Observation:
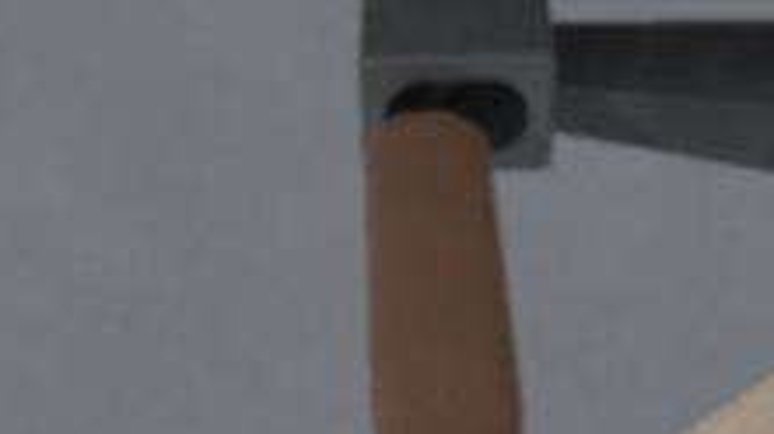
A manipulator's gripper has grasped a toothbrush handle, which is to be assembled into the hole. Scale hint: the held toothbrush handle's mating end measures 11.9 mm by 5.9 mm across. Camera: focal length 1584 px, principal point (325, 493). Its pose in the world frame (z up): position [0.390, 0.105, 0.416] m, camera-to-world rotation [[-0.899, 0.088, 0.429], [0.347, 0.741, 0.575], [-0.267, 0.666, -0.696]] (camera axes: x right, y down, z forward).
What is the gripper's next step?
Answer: Tilt the toothbrush handle's back end 3 degrees left, pivoting on its leading end. Move the toothbrush handle 3.1 mm right. Then slide it straight in.
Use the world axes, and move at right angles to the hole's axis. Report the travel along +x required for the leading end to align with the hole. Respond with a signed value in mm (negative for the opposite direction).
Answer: -2.8
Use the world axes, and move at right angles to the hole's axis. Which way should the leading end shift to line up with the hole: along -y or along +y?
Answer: +y
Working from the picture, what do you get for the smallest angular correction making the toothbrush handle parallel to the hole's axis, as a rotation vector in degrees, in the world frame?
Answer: [1, 2, 0]
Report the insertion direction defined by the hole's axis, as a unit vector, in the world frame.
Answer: [0.20, -0.08, -0.98]
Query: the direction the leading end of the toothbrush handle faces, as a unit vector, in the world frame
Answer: [0.25, -0.10, -0.96]
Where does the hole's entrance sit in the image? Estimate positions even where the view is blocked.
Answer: (456, 117)
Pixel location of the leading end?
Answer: (424, 129)
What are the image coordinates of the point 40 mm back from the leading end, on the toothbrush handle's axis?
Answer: (446, 399)
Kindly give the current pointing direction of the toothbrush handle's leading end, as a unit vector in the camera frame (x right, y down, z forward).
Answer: [0.00, -0.69, 0.72]
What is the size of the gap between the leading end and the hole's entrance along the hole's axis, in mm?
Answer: 2.5 mm
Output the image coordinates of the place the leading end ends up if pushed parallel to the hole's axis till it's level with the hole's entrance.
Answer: (424, 115)
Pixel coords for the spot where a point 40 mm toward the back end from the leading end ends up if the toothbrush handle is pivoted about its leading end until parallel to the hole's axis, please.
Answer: (422, 399)
